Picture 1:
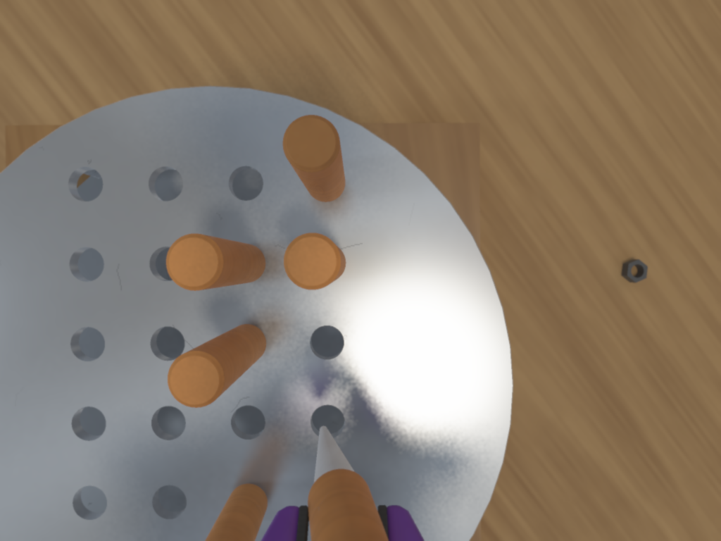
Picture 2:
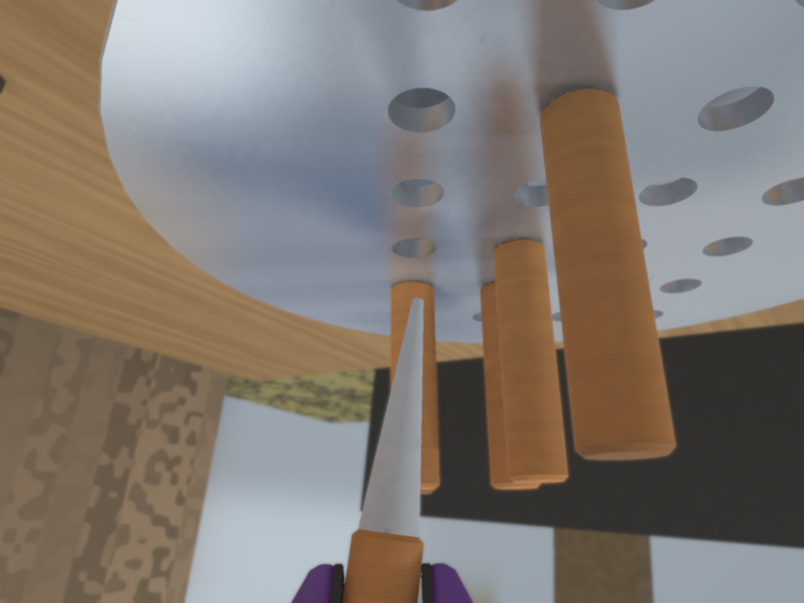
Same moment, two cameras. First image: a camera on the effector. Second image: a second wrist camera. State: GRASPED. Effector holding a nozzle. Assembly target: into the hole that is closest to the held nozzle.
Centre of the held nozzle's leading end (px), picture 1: [323, 429]
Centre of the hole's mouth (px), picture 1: [327, 421]
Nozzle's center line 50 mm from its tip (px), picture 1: [341, 510]
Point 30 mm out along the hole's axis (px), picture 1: [321, 454]
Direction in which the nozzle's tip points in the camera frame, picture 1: [-0.14, -0.02, 0.99]
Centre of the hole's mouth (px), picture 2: [417, 193]
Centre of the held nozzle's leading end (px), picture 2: [418, 300]
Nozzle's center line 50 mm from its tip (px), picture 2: [384, 565]
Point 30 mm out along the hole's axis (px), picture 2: [419, 329]
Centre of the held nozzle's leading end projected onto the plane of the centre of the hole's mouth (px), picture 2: [416, 204]
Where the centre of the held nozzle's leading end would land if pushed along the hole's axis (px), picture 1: [327, 408]
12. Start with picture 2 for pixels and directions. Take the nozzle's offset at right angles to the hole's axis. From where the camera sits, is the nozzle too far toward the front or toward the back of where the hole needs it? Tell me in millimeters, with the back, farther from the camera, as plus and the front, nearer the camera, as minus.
+4.3 mm
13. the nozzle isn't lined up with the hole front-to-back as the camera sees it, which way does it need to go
forward, toward the camera
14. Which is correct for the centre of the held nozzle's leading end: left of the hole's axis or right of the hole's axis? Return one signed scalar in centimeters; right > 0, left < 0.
-0.02
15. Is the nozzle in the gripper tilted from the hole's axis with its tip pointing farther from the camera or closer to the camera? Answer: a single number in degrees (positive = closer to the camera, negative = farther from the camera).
-1
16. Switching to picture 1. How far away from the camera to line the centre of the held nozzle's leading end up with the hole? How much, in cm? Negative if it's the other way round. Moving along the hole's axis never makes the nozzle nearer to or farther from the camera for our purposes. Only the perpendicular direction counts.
0.43
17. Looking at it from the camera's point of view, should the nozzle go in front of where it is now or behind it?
behind
